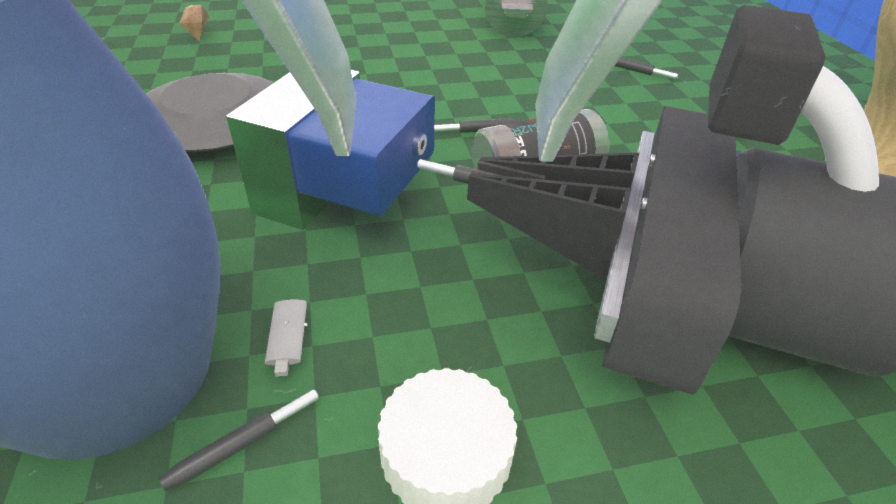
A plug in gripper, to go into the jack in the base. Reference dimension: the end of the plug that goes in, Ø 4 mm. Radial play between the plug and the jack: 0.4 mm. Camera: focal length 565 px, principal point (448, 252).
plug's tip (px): (418, 163)
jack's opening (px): (422, 144)
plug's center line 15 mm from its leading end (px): (449, 171)
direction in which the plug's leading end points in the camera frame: [-0.94, -0.26, 0.24]
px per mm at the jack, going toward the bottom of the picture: 2.1
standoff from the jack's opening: 6.0 mm
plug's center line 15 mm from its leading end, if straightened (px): (449, 171)
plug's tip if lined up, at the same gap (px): (434, 147)
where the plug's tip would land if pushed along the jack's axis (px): (406, 160)
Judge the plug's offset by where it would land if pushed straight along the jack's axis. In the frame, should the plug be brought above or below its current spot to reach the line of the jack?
Above
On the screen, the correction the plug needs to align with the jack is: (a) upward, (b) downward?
(a) upward
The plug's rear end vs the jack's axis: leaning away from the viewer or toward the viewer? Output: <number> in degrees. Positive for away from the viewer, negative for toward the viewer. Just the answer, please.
1.9
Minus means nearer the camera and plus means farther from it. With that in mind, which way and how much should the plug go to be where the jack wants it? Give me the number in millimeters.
+15.3 mm
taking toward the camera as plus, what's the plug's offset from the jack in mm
+15.3 mm
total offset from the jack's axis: 17.7 mm
